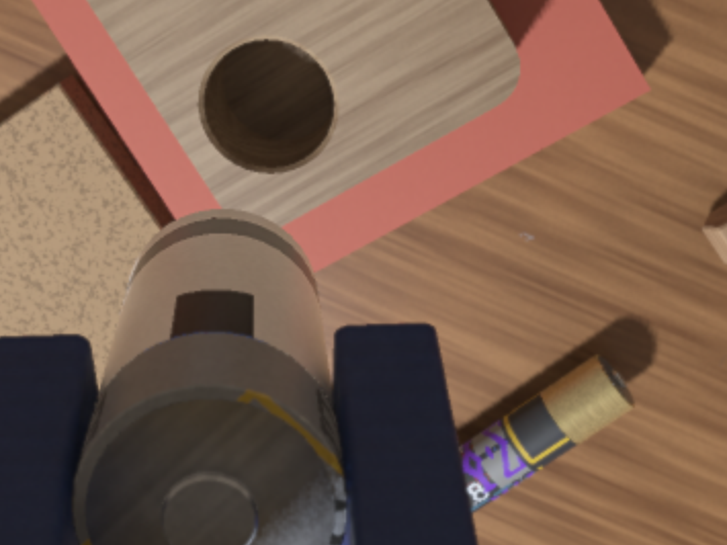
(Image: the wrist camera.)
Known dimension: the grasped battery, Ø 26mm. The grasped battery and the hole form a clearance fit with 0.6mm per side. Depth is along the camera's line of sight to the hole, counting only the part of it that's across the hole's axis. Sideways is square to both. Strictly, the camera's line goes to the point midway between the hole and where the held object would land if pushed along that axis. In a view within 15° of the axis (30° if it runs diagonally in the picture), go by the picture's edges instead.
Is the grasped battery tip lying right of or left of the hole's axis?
right
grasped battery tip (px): (223, 297)
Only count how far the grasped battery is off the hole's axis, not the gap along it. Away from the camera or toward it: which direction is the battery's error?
Away from the camera.
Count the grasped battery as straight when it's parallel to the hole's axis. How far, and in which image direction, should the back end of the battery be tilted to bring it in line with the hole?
7.8° to the left
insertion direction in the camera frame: [0.14, -0.23, 0.96]
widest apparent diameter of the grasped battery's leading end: 189 px
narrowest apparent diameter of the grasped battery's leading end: 175 px
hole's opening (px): (267, 105)
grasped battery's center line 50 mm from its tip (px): (209, 512)
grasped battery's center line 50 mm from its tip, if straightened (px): (131, 508)
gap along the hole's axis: 80 mm
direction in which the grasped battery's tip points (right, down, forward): [-0.01, -0.24, 0.97]
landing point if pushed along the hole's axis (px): (290, 143)
